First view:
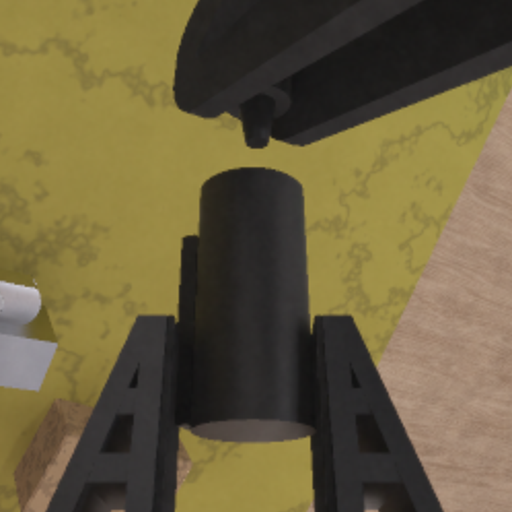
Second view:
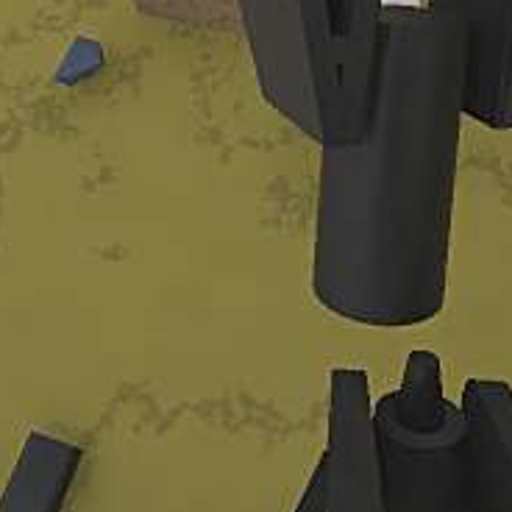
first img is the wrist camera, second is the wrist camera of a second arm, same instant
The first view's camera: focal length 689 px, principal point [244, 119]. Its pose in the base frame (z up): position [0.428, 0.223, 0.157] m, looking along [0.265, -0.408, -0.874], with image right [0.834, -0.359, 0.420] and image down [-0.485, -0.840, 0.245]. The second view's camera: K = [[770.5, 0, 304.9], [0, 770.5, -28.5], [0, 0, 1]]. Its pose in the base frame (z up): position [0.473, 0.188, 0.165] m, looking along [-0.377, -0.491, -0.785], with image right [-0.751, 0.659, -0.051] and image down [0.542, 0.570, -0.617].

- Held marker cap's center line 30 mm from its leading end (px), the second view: [397, 51]
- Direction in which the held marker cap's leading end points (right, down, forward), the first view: [0.00, -0.83, 0.56]
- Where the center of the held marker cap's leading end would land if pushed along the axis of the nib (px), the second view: [376, 311]
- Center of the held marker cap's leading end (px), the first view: [251, 191]
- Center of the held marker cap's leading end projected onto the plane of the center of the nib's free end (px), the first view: [251, 176]
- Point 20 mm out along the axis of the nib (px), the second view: [435, 181]
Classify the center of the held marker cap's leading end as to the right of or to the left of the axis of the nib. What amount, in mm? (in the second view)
Left, 5.8 mm
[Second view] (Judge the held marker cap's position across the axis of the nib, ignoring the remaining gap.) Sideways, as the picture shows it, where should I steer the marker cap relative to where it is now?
Further right
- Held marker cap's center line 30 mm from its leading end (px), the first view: [252, 395]
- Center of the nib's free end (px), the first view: [257, 143]
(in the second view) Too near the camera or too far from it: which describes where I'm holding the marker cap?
Too far from it.
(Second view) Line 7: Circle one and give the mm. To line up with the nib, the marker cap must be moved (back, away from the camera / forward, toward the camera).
Forward, toward the camera, 9.0 mm
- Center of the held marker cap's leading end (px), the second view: [377, 291]
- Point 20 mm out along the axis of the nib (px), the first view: [258, 277]
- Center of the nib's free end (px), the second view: [423, 358]
